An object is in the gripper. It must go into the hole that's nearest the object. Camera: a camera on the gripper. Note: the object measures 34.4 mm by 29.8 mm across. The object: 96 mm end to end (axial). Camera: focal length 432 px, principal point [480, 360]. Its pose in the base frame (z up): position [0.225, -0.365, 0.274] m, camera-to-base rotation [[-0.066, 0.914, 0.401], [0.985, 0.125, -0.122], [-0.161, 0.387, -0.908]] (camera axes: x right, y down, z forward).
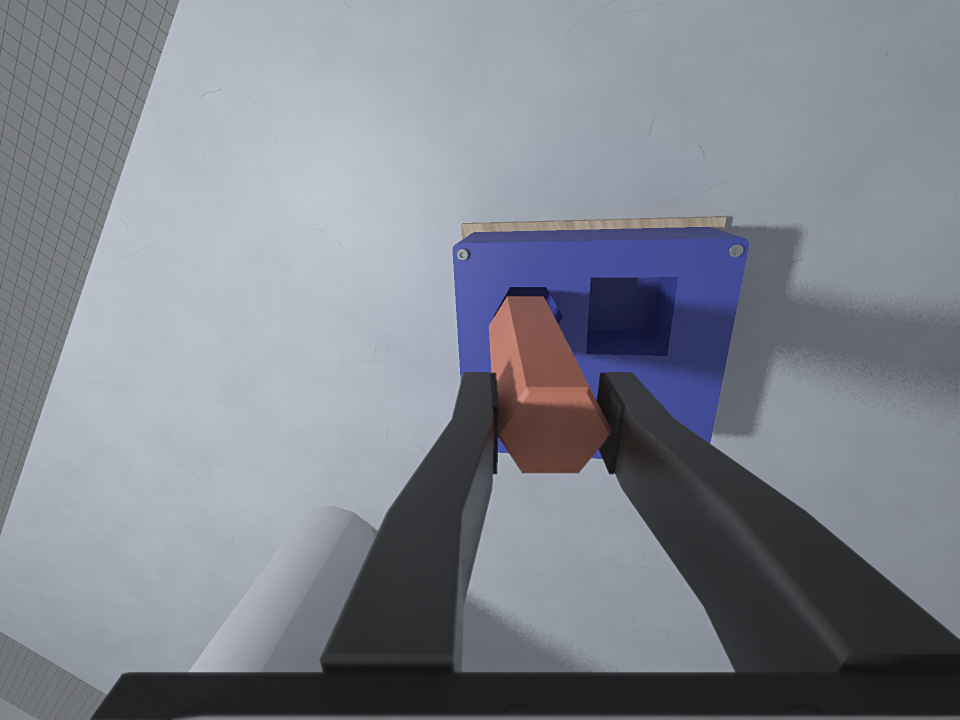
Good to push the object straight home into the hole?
Not yet. Tilt the object's tail end 9° left, pivoting on its tip. Twist it 2° counterclockwise, as seen from its tail end. Move the object 1.1 mm right. Then push it straight in.
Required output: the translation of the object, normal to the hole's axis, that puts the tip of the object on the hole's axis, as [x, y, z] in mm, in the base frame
[0.2, 1.1, 0.0]
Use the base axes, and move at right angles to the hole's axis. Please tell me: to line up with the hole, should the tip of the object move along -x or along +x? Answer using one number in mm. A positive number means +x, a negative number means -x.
0.2
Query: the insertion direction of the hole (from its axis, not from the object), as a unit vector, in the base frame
[0.00, 0.00, -1.00]
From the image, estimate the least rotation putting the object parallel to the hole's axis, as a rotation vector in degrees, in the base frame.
[9, 0, 0]
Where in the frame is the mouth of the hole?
[527, 316]
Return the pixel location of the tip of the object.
[523, 325]
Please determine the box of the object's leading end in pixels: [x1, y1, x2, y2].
[493, 298, 554, 350]
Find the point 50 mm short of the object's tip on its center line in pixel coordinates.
[535, 368]
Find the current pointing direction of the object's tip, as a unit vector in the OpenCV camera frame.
[0.00, -0.40, 0.91]
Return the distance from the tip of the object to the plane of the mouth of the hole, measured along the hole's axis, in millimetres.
15.3 mm
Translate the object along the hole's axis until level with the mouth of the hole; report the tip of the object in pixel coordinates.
[525, 316]
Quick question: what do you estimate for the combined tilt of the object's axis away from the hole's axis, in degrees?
9°
